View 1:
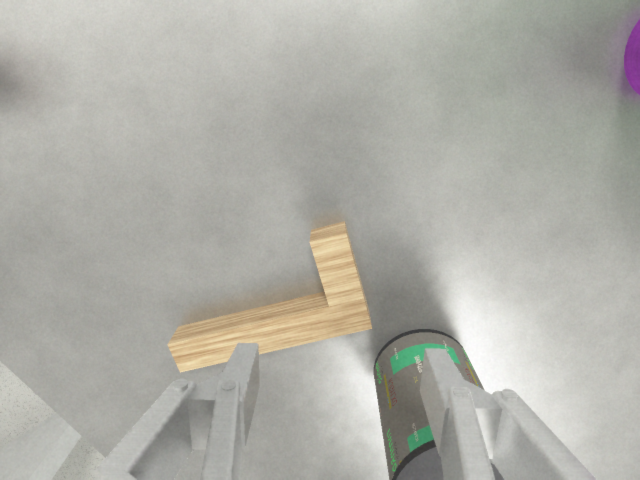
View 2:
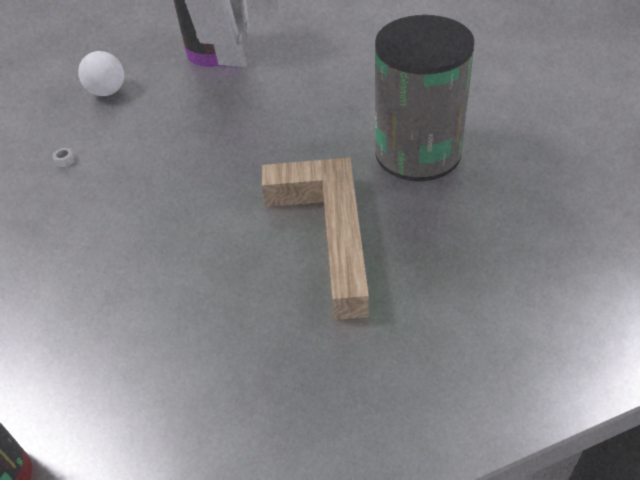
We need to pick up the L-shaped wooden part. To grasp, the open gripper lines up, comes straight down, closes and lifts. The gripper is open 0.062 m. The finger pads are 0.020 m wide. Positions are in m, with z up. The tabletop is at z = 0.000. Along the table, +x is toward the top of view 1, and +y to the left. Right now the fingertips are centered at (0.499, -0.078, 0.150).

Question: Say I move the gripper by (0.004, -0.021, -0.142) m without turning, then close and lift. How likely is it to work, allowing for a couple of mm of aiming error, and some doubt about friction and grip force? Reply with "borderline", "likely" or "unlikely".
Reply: unlikely

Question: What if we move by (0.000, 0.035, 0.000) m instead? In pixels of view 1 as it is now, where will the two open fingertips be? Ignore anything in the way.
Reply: (167, 364) and (329, 369)

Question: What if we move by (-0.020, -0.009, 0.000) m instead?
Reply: (283, 409) and (439, 414)
